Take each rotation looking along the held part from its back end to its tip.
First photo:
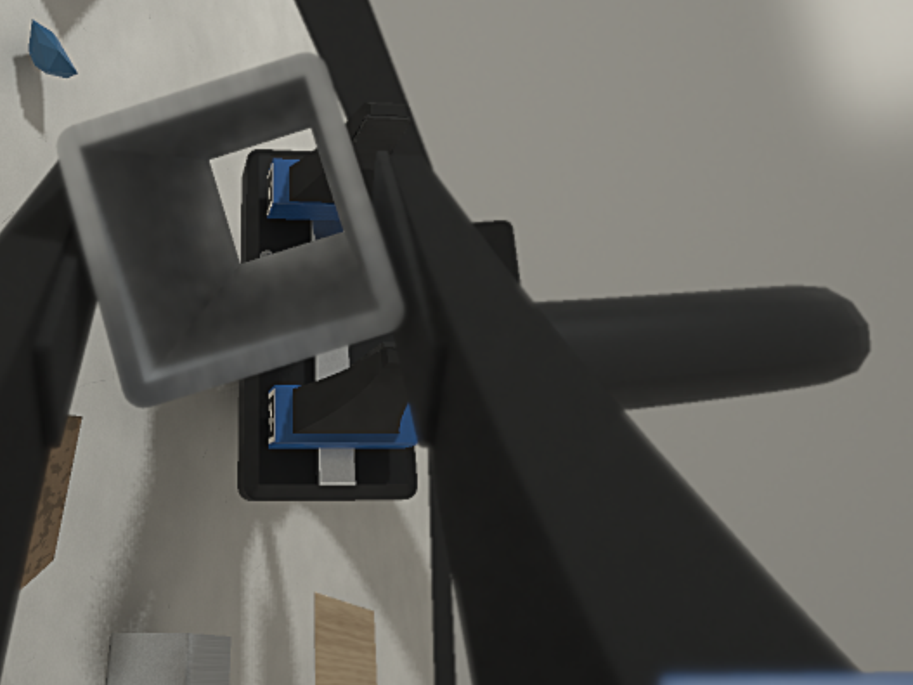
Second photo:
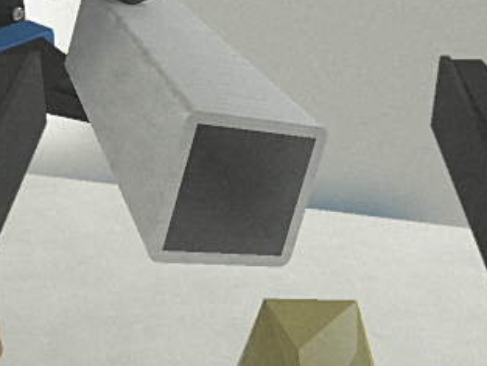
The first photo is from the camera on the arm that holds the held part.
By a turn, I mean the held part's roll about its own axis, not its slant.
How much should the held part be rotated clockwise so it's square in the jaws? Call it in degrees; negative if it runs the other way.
+17.9
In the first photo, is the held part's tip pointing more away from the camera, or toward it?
Away
